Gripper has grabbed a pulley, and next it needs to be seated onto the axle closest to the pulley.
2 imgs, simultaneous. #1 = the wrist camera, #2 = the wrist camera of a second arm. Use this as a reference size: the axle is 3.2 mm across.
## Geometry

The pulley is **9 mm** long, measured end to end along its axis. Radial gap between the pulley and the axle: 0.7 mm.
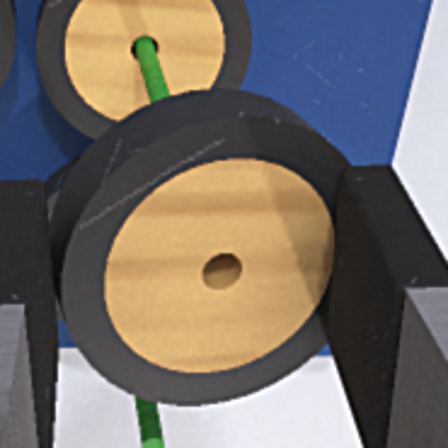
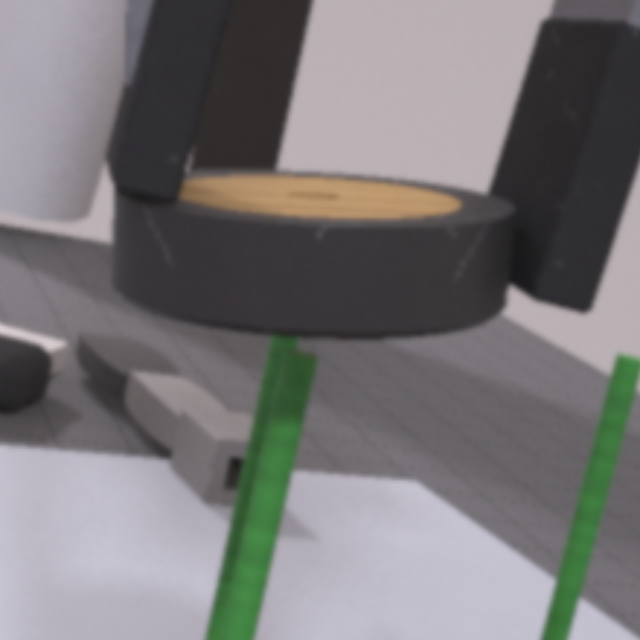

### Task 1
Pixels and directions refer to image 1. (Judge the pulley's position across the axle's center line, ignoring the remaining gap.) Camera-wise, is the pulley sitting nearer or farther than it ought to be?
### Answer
farther
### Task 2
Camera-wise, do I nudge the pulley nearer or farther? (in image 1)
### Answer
nearer
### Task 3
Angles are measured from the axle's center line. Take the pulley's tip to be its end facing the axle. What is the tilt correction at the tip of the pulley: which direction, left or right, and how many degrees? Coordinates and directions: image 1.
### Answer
Right, 9°
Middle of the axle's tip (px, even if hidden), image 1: x=190, y=192
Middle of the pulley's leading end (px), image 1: x=195, y=233
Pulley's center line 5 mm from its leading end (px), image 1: x=209, y=253
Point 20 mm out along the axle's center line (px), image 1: x=217, y=278
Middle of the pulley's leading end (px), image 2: x=307, y=297
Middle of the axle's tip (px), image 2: x=301, y=353
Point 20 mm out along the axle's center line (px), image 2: x=350, y=135
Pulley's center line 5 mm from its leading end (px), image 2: x=310, y=243
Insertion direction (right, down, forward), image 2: [-0.21, 0.96, 0.21]
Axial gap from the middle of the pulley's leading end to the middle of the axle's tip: 5 mm
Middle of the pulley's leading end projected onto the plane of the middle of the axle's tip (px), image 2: x=296, y=346
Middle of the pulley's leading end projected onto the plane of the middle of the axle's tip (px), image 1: x=190, y=214
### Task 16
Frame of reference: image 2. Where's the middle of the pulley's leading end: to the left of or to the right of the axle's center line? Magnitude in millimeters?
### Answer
Left, 1 mm
